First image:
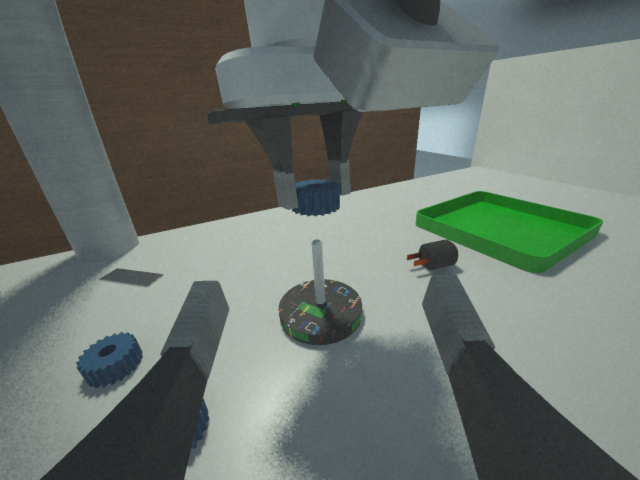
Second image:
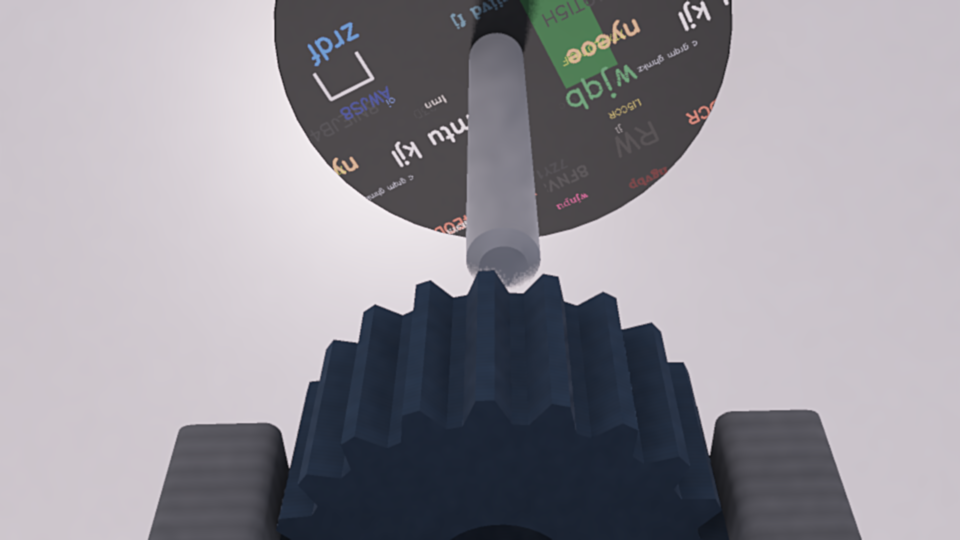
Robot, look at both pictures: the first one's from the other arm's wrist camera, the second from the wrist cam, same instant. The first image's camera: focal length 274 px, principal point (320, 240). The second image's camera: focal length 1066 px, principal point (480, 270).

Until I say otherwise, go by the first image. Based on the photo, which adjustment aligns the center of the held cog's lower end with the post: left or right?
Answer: Left

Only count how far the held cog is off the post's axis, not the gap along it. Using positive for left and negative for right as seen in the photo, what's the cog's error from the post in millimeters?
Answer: -0.9 mm

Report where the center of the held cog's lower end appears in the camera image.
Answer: (315, 207)

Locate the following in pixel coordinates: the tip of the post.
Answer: (316, 240)

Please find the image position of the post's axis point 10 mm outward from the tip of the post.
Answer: (315, 229)

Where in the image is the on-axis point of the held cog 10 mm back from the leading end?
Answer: (315, 194)

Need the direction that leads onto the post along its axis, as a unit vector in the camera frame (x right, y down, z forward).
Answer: [0.05, 0.89, 0.45]

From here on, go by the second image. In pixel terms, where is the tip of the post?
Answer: (503, 266)

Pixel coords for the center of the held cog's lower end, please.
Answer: (500, 432)

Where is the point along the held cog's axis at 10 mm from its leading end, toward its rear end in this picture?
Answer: (500, 514)

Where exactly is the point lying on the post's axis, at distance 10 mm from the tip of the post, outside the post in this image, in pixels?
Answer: (505, 319)

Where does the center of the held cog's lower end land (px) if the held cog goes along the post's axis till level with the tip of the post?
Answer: (496, 265)

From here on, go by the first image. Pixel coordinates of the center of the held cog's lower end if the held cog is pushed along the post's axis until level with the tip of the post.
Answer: (317, 240)

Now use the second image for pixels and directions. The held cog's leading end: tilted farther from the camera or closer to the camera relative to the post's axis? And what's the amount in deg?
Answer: 0°

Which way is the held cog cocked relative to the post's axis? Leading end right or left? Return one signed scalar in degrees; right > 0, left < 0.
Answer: 1
